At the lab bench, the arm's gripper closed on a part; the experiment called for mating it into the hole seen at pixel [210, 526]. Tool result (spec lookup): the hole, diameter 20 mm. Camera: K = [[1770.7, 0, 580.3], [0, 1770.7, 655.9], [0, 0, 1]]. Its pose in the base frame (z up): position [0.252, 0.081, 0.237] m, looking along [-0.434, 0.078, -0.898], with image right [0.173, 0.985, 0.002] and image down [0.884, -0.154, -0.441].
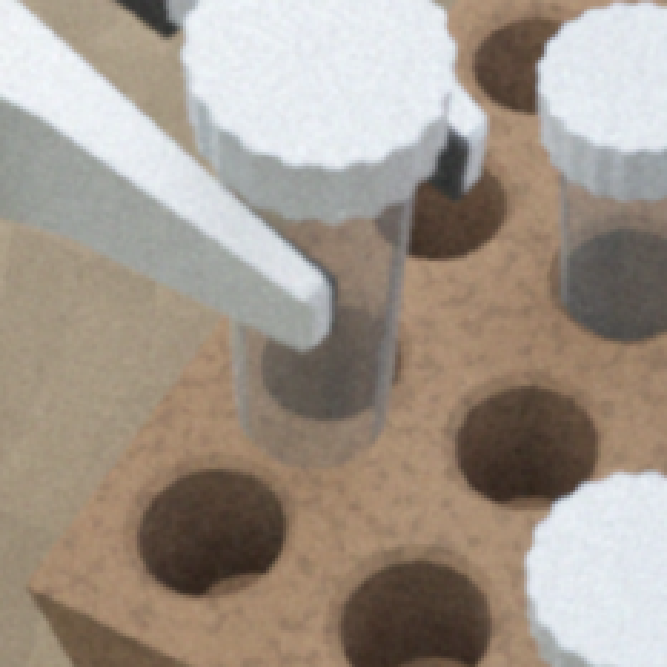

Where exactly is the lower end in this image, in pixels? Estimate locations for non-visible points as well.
(312, 403)
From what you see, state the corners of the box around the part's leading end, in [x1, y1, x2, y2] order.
[243, 341, 381, 465]
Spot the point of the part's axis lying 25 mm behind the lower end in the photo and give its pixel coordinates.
(315, 305)
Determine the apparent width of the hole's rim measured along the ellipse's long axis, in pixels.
152
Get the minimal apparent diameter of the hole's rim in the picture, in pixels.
127
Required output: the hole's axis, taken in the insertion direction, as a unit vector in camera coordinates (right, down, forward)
[0.00, 0.44, 0.90]
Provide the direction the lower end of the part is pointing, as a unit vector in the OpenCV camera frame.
[-0.15, 0.31, 0.94]
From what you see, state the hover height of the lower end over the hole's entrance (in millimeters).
15
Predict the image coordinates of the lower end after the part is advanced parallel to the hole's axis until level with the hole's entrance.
(327, 467)
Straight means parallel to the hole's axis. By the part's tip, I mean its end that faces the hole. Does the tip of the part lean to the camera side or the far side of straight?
It leans to the far side, by 10°.
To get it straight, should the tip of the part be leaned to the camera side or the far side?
Lean it 10° to the camera side.
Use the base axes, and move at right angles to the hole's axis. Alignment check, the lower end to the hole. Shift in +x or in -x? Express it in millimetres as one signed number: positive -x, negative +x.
-7
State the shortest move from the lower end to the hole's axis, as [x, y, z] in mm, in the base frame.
[6.5, -16.4, 0.0]
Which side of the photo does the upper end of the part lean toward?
The right.
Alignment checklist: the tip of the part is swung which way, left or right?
left
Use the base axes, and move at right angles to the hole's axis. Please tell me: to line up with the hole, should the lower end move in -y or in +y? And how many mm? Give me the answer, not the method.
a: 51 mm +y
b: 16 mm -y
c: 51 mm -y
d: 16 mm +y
b
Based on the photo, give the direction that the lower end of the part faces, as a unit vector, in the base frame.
[-0.15, -0.13, -0.98]
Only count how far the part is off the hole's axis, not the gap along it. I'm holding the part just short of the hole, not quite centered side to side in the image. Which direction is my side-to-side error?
Rightward.
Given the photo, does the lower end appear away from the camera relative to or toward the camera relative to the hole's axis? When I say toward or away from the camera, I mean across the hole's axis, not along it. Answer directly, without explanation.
Away
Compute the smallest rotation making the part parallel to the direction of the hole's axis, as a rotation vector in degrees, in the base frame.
[7, -9, 0]
